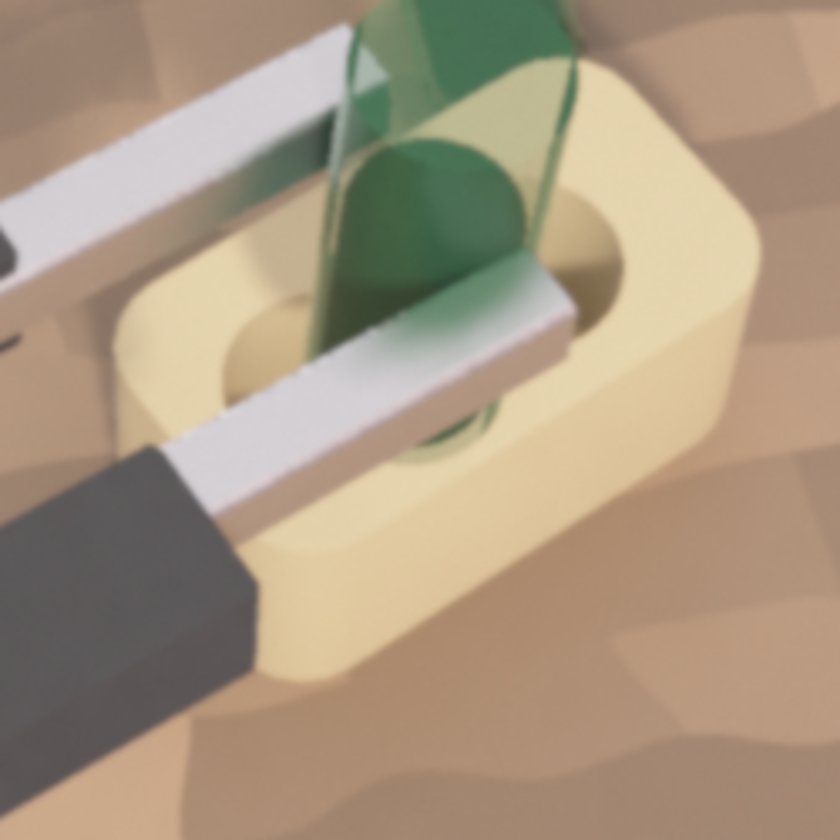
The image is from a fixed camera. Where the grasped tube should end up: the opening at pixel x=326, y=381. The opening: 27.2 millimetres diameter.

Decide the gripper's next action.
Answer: Swing the grasped tube's back end 3° left, pivoting on its leading end. Shift the grasped tube 9.2 mm left and 20.1 mm farther from the camera. Then slide it straight in.
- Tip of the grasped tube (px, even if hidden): (402, 378)
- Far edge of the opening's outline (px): (334, 292)
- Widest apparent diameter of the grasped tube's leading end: 184 px
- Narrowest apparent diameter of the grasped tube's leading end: 159 px
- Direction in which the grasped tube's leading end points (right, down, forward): [-0.08, 0.52, 0.85]
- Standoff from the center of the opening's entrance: 36.1 mm
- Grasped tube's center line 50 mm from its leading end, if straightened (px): (427, 136)
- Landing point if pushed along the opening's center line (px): (387, 525)
